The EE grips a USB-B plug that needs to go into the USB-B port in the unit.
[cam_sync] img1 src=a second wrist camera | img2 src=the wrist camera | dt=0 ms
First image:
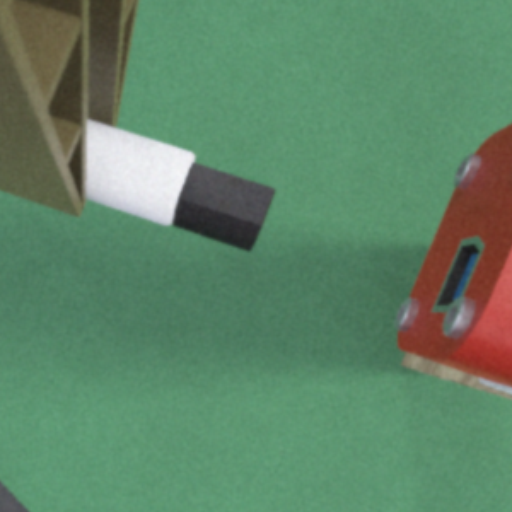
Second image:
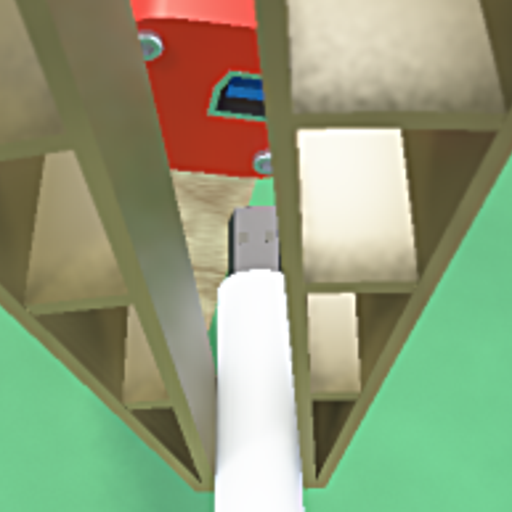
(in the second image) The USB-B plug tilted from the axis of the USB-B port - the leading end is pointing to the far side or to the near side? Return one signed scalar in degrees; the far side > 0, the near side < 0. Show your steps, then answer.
If it were straight, the USB-B plug would be seen about 50° from end-on
It's seen about 52° from end-on
Its rear end leans 52 - 50 = 2° to the far side, so its leading end points to the near side
Final answer: -2
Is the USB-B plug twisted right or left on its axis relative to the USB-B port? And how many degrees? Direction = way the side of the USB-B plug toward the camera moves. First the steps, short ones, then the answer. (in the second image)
Across its leading end, its midline runs from (229, 222) to (287, 219)
Matched to the USB-B port, that would run from (229, 217) to (287, 224)
So it's rolled about 16° left
Final answer: left, 16°
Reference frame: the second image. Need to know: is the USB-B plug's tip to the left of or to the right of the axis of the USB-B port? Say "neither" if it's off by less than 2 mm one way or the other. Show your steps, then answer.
Leading end at (258, 221), USB-B port at (248, 96)
Gap along the axis ≈ 27.2 mm
Pushed straight in, it lands at (257, 91)
Its miss has a component of 9.0 px right
Scale that way ≈ 6.62 px/mm
Offset = 9.0 / 6.62 = 1.4 mm
Final answer: neither
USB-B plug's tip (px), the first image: (264, 217)
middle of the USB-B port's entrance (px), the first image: (459, 275)
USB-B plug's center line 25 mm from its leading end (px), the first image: (97, 162)
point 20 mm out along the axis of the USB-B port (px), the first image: (316, 227)
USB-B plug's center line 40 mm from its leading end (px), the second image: (258, 484)
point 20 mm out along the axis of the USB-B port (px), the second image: (248, 188)
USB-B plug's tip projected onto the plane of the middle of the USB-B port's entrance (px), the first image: (459, 282)
